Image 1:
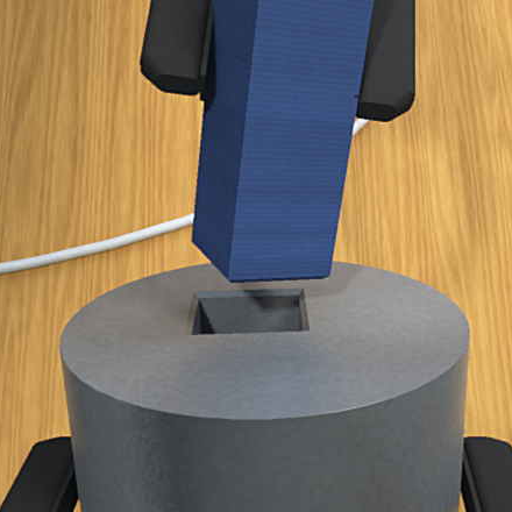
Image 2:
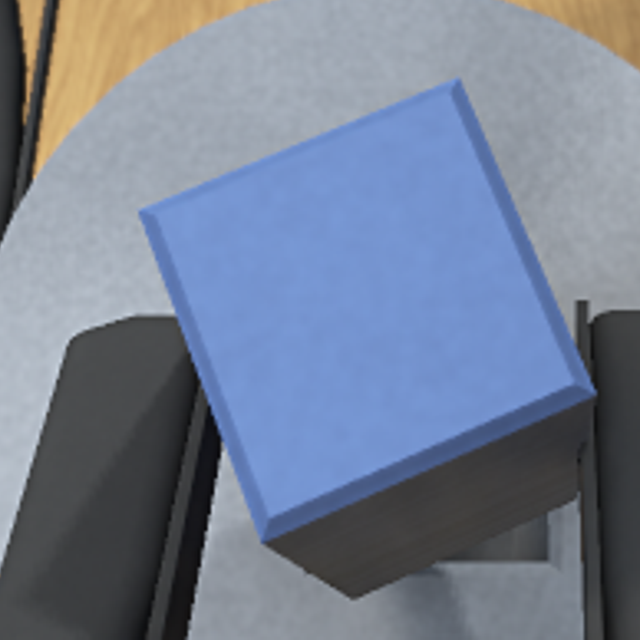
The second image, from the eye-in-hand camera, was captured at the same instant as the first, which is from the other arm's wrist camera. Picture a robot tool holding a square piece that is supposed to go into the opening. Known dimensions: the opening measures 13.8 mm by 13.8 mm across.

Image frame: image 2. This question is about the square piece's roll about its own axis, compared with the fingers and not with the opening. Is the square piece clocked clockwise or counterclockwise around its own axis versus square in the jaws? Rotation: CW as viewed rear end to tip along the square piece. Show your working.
Across its tip, its midline runs from (320, 481) to (518, 393)
Square in the fingers, that would run from (313, 438) to (527, 436)
So it's rolled about 23° counterclockwise
So: counterclockwise
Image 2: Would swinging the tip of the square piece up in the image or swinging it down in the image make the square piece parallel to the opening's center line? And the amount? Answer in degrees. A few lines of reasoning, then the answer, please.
Tip at (420, 437)
30 mm back along its center line: (388, 359)
If it were straight, that would be at (487, 379)
The difference has a component of 18.5 px up in the image
At about 22.81 px/mm, that's 18.5 / 22.81 = 0.8 mm
Its rear end leans asin(0.8 / 30) = 2° that way, so its tip points down in the image
So: up, 2 deg
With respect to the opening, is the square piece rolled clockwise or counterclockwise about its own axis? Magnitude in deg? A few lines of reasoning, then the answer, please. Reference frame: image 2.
Across its tip, its midline runs from (320, 481) to (518, 393)
Matched to the opening, that would run from (313, 438) to (527, 436)
So it's rolled about 23° counterclockwise
So: counterclockwise, 23 deg
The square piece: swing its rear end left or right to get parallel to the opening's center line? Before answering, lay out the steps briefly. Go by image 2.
Tip at (420, 437)
30 mm back along its center line: (388, 359)
If it were straight, that would be at (487, 379)
The difference has a component of 98.6 px left
At about 22.3 px/mm, that's 98.6 / 22.3 = 4.4 mm
Its rear end leans asin(4.4 / 30) = 8° that way, so its tip points right
So: right
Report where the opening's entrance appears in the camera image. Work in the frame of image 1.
(247, 309)
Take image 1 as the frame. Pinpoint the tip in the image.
(258, 263)
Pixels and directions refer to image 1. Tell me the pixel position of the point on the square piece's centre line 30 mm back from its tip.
(288, 17)
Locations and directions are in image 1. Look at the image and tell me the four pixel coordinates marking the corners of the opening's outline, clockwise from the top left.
(198, 293), (298, 290), (303, 328), (190, 332)
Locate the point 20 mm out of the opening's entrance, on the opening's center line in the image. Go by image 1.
(241, 156)
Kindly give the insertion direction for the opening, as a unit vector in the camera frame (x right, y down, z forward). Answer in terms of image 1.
[0.01, 0.94, 0.34]
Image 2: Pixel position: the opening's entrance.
(436, 442)
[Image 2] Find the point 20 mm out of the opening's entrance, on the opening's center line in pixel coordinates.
(477, 409)
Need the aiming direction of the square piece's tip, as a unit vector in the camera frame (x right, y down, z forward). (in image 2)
[-0.01, 0.35, 0.94]
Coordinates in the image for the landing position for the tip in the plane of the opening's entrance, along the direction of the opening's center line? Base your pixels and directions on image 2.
(410, 446)
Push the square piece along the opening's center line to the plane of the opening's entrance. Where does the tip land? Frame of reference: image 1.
(260, 308)
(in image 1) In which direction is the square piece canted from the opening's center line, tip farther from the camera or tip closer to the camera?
farther
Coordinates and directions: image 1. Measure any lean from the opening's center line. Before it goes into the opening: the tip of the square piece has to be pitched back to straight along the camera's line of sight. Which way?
Toward the lens
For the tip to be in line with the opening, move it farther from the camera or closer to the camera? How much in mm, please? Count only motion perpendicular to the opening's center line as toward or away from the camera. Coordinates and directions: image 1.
closer, 0.2 mm
